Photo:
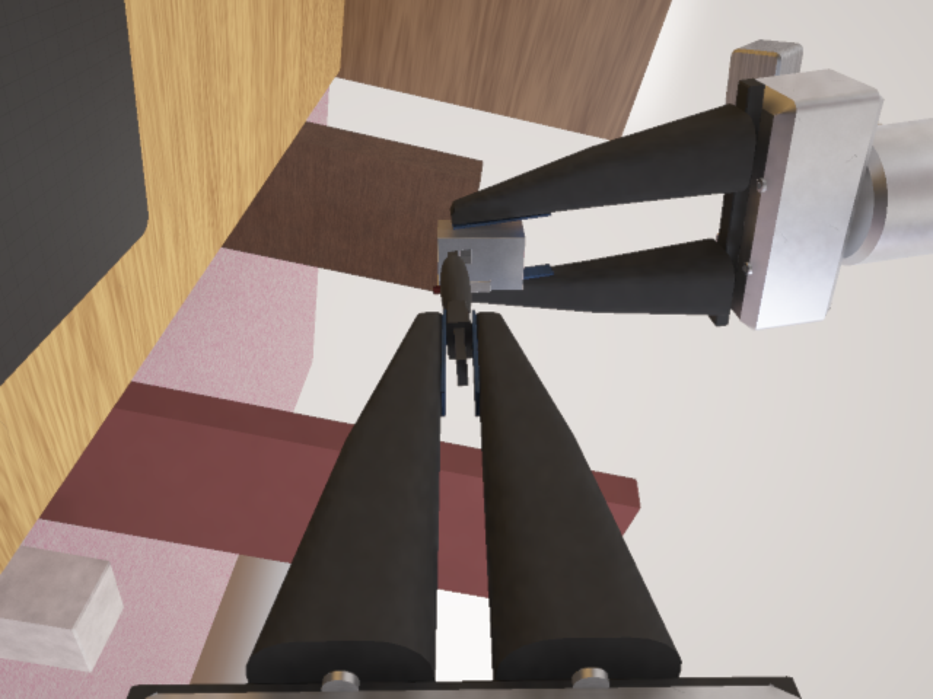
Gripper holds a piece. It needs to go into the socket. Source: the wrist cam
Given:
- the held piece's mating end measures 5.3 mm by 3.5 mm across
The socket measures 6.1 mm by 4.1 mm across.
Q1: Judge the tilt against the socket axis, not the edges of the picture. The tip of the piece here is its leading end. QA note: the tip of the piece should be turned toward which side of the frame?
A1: Right

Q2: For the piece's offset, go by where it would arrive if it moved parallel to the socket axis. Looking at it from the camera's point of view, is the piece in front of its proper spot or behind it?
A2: front

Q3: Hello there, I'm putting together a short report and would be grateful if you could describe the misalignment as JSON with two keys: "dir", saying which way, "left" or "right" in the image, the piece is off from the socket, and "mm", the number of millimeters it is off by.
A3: {"dir": "left", "mm": 4}
